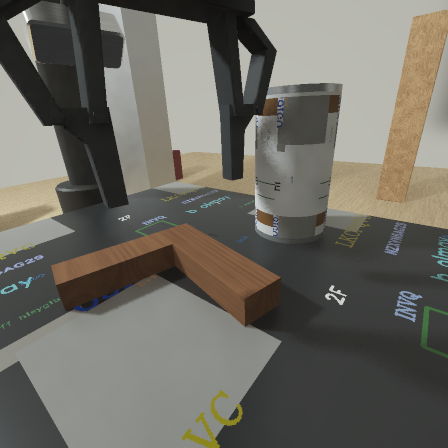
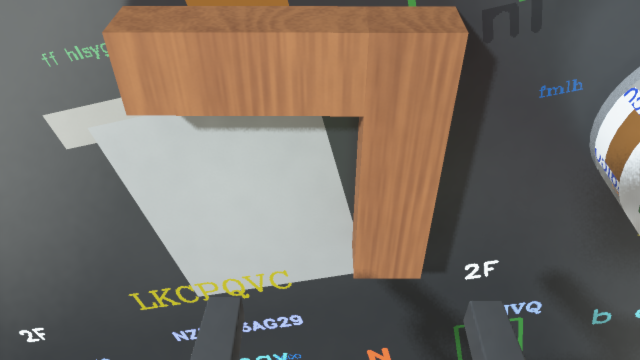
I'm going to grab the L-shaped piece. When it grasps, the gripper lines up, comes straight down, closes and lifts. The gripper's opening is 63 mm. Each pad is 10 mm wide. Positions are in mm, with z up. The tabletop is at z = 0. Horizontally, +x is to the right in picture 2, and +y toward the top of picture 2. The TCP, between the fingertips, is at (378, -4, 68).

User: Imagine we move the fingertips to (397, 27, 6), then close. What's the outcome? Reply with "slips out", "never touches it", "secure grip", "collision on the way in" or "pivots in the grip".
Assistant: collision on the way in

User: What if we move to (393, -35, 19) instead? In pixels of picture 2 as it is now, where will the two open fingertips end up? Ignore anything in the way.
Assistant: (304, 251) and (464, 254)

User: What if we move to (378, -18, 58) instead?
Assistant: (251, 308) and (450, 311)

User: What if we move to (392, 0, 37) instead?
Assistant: (296, 222) and (491, 224)

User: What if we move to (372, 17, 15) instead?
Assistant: (237, 138) and (425, 140)

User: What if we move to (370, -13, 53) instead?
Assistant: (225, 283) and (424, 286)

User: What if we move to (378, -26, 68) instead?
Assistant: (250, 351) and (452, 354)
